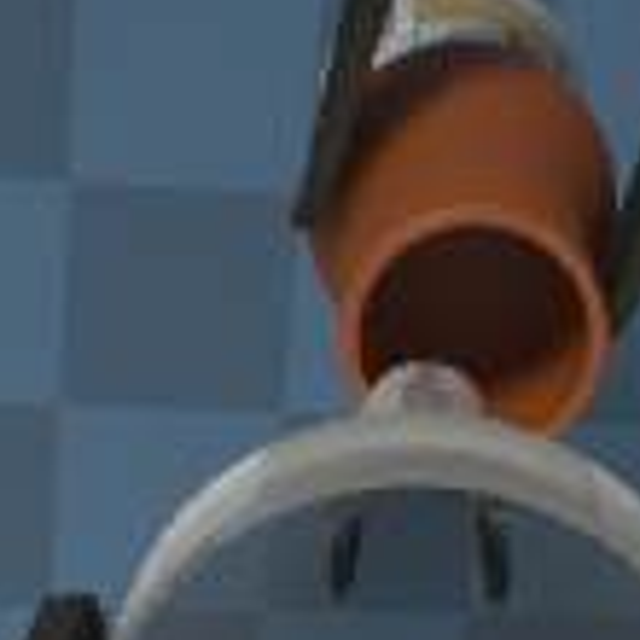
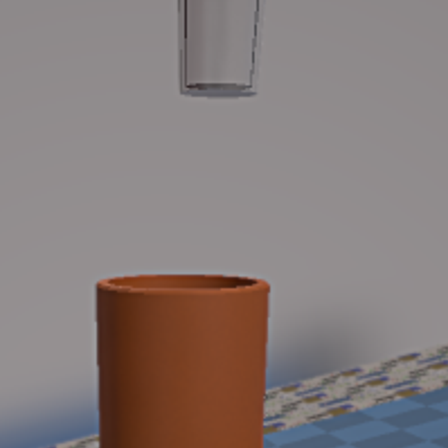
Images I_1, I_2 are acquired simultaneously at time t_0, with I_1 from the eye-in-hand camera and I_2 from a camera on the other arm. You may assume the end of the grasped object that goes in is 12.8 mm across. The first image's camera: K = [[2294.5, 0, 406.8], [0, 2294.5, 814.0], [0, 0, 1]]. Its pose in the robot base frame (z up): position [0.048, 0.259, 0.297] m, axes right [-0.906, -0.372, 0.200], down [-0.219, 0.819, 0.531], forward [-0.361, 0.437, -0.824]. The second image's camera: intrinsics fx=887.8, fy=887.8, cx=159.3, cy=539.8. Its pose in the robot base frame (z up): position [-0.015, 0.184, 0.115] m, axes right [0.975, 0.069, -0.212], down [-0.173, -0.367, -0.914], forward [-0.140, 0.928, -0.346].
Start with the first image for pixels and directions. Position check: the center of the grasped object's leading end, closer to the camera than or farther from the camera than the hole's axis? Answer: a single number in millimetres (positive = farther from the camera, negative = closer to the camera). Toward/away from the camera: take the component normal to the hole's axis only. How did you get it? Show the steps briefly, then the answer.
The first image: tip at x=424, y=423, hole at x=473, y=341
The second image: tip at x=218, y=93, hole at x=182, y=281
Let g be the gap along the axis, d the offset away from the first image's camera, and s the offset to the right in the first image
s ≈ -4.7 mm
In the first image it looks 6.1 mm out along the axis: 0.29 g + 0.96 d + 0.04 s = 6.1
In the second image it looks 23.7 mm out along the axis: 1.0 g + 0.09 d - 0.04 s = 23.7
Solving: g = 23.6 mm, d = -0.6 mm
Answer: -0.6
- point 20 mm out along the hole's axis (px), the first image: x=480, y=411
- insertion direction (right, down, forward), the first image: [0.00, -0.47, 0.88]
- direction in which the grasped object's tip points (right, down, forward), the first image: [0.02, -0.47, 0.88]
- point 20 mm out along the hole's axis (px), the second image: x=183, y=124
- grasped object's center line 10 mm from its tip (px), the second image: x=221, y=6
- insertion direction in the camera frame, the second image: [0.00, 0.93, 0.37]
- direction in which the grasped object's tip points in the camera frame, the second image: [-0.02, 0.93, 0.36]
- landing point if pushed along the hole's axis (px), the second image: x=214, y=280
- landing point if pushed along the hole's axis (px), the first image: x=421, y=339
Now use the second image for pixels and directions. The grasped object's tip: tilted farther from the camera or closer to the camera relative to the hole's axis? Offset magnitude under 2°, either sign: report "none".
none
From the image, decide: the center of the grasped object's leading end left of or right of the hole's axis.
right
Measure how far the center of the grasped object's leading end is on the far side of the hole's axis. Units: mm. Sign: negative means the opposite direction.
1.5
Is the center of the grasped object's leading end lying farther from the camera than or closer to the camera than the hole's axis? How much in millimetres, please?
1.5 mm farther
